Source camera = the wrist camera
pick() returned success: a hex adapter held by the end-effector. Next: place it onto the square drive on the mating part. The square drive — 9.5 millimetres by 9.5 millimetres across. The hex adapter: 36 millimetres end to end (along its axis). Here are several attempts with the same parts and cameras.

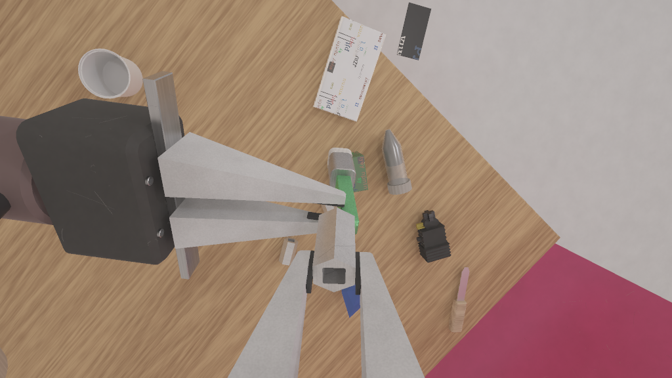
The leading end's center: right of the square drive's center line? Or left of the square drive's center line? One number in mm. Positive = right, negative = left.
-6.6

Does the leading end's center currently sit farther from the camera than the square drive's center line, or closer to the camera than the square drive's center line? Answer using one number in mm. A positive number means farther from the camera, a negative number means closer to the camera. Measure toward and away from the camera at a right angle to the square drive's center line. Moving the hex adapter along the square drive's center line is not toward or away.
-8.4

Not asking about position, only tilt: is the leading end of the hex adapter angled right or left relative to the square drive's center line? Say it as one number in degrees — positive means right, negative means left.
5

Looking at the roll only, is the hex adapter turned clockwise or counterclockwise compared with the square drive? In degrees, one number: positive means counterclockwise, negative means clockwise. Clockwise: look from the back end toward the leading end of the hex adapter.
6

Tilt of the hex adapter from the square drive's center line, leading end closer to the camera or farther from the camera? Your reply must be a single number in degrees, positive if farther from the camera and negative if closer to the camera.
-1
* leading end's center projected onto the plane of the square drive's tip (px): (336, 218)

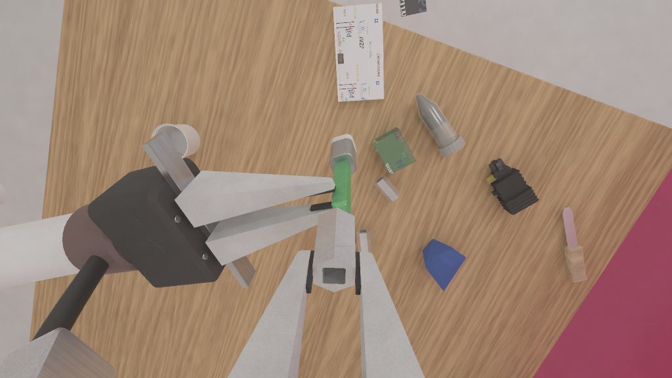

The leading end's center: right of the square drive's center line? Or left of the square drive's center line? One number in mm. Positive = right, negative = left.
-2.2

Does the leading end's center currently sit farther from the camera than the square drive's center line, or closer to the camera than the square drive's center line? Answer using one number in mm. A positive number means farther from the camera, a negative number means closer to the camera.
-5.0

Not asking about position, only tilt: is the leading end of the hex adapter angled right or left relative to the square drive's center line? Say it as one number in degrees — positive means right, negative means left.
0

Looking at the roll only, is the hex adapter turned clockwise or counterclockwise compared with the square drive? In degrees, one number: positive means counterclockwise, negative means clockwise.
-18

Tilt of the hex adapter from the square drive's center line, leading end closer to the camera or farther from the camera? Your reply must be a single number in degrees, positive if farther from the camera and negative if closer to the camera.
0
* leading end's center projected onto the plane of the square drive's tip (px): (337, 203)

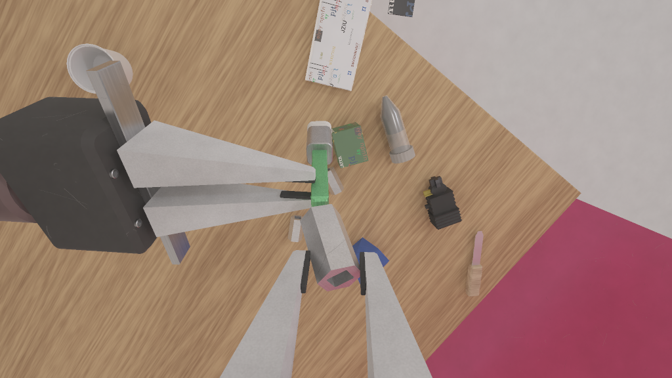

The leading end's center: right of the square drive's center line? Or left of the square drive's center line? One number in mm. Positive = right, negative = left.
0.0

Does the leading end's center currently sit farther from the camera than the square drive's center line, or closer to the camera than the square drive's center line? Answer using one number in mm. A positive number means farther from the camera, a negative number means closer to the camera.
0.1

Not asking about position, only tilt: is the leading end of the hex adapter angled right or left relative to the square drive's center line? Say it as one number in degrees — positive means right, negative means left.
-14

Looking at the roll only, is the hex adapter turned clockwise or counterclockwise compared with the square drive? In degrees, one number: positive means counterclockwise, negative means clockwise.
26

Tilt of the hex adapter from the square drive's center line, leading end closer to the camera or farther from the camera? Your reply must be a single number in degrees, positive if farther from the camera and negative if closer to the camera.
-10
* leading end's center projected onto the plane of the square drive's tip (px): (320, 205)

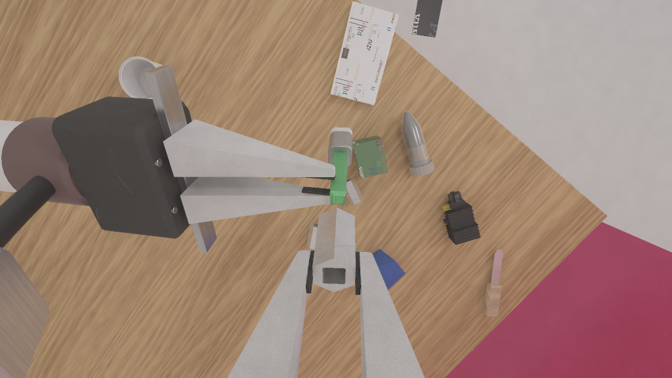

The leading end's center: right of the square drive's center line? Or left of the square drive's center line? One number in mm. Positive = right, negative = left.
0.0

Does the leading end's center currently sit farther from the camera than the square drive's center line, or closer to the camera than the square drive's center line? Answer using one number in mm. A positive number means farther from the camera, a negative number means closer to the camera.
0.0

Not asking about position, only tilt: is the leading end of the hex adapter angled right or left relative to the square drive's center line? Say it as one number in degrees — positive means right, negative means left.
0

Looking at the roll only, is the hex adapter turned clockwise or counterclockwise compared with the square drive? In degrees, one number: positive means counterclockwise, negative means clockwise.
0

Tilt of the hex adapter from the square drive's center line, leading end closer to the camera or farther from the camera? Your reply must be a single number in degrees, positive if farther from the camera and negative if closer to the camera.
0
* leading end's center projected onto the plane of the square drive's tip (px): (337, 199)

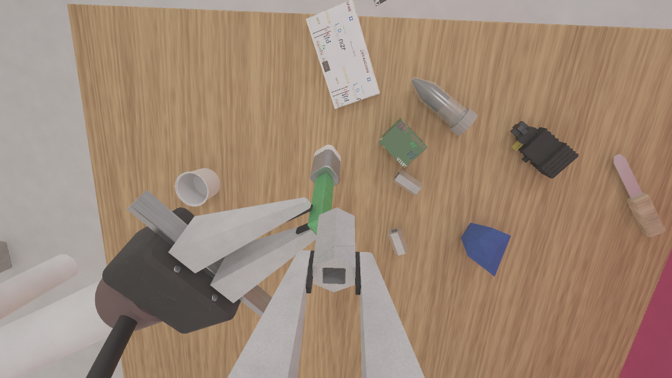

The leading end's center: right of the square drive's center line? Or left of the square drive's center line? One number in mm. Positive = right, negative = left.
9.4

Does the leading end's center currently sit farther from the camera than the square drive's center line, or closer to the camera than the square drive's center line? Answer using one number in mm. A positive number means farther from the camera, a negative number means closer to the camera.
-10.1

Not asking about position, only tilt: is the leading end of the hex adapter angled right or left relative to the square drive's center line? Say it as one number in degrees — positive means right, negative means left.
0

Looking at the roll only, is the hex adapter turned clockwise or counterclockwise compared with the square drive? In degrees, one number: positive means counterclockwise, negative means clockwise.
-34

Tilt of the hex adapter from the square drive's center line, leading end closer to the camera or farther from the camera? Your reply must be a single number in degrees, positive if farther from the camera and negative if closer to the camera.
0
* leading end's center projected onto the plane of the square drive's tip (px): (337, 216)
